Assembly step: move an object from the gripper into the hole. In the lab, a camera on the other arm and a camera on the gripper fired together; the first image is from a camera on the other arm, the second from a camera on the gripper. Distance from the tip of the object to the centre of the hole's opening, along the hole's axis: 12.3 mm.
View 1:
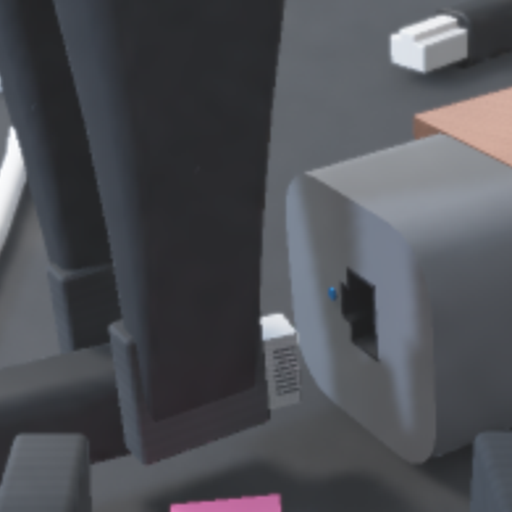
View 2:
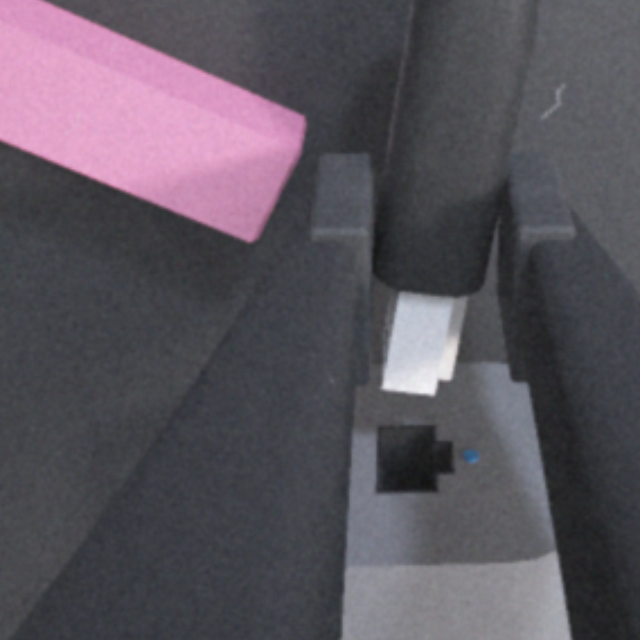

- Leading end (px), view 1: [292, 357]
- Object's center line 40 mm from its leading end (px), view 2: [461, 82]
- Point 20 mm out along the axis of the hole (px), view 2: [407, 328]
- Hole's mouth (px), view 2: [406, 458]
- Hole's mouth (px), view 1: [362, 314]
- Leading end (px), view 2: [407, 364]
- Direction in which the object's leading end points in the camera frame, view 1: [0.93, -0.21, 0.30]
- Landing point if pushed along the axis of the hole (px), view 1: [363, 332]
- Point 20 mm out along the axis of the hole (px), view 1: [245, 354]

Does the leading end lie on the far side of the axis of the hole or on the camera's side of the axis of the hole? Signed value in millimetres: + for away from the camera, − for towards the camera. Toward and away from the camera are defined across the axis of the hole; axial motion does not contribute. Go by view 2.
3.1

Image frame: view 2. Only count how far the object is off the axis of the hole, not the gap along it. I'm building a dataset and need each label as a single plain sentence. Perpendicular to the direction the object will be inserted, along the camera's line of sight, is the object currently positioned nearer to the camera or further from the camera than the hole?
It is positioned further from the camera.
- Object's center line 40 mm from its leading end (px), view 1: [24, 421]

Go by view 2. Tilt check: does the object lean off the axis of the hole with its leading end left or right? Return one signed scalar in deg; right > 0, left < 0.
-9

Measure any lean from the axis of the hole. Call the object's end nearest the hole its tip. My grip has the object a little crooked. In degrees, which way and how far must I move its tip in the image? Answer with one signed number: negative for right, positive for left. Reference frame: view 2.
-9°
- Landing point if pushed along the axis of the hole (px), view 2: [407, 442]

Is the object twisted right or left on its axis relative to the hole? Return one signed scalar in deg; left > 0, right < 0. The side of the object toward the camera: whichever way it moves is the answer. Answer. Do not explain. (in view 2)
0
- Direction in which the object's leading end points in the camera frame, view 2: [-0.17, 0.92, 0.36]
